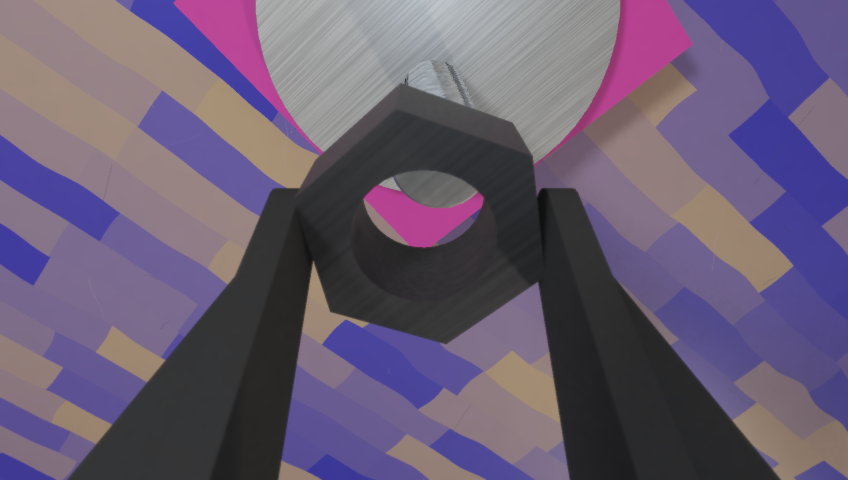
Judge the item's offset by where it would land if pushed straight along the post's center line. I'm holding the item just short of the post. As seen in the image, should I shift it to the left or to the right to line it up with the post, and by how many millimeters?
To the right, 3.3 mm
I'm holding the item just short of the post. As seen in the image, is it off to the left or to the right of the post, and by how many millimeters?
To the left, 3.3 mm
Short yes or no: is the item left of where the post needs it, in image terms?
Yes
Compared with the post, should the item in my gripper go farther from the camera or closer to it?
It should go closer to the camera.
